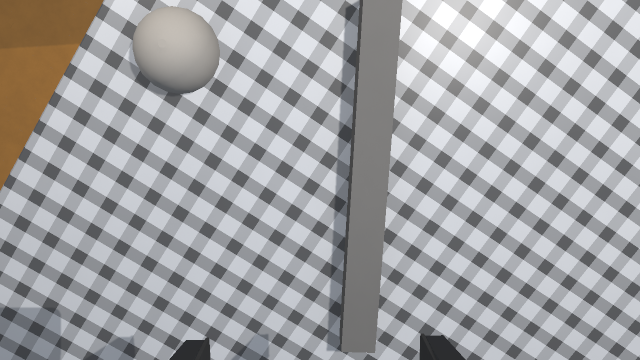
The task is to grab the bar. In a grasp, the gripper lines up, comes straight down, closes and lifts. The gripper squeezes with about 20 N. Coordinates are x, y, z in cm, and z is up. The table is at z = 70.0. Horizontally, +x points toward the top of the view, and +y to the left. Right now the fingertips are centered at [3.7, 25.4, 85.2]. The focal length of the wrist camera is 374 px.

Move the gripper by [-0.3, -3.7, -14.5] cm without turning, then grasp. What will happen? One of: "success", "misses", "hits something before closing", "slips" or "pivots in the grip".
success

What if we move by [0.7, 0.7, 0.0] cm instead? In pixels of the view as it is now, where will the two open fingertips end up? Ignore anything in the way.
[191, 337] and [402, 333]
